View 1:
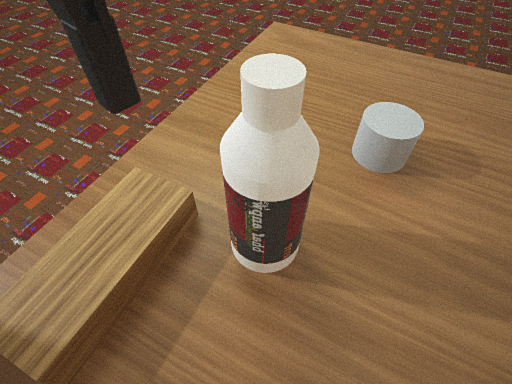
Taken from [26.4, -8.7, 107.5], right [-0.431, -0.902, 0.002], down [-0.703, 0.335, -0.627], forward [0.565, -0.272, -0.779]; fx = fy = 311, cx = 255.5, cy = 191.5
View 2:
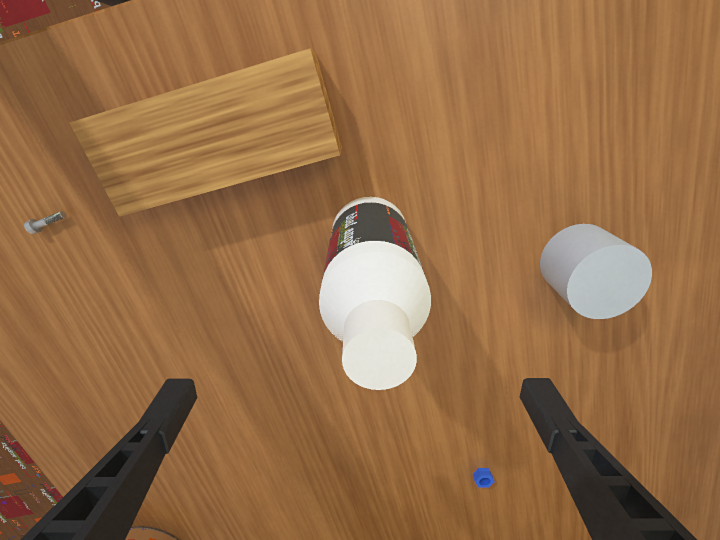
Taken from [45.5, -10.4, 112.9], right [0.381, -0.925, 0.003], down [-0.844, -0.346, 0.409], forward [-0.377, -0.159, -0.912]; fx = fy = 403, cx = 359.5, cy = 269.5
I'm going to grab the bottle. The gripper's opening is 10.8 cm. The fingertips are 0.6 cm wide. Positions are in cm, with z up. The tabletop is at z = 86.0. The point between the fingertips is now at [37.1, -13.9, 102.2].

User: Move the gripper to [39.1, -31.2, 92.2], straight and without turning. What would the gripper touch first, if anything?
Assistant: The bottle
